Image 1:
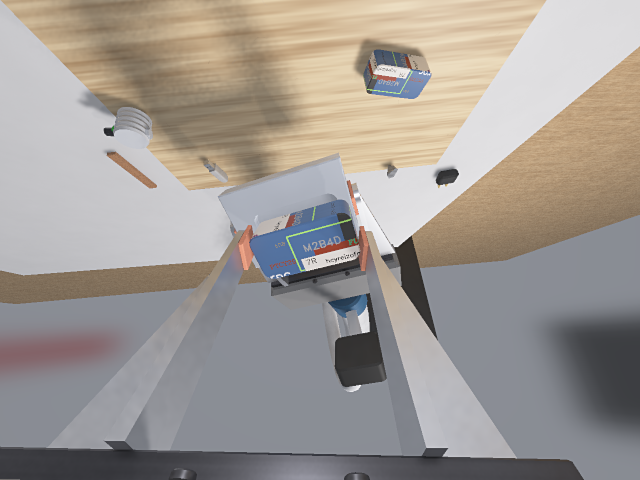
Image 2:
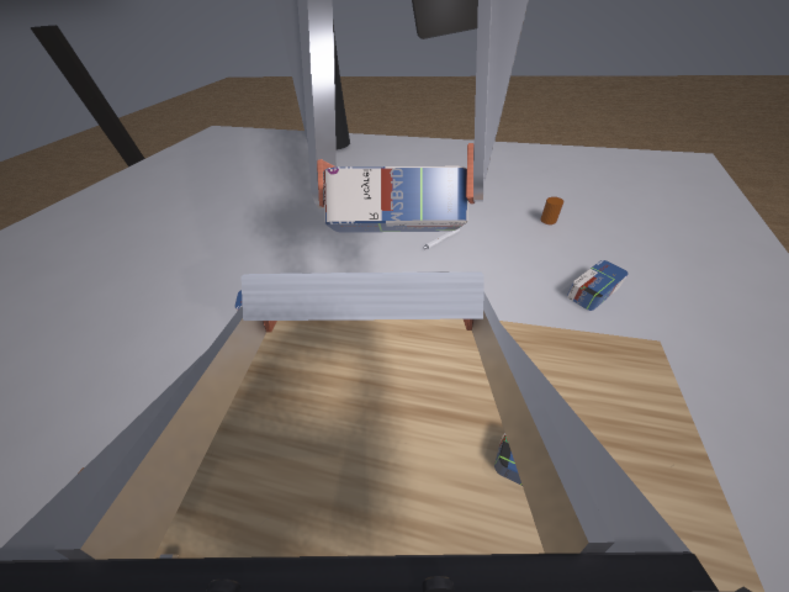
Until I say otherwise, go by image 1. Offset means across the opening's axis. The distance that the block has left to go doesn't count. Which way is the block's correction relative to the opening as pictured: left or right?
Left
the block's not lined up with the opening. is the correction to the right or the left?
to the left
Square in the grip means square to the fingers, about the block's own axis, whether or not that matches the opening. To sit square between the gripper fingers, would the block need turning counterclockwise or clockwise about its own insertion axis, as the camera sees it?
Clockwise
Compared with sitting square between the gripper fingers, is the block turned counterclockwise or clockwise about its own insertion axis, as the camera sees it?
Counterclockwise
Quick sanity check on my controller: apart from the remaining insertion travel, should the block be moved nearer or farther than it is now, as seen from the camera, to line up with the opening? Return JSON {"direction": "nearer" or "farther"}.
{"direction": "farther"}
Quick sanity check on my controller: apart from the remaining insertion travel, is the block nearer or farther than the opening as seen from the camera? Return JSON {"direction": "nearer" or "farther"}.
{"direction": "nearer"}
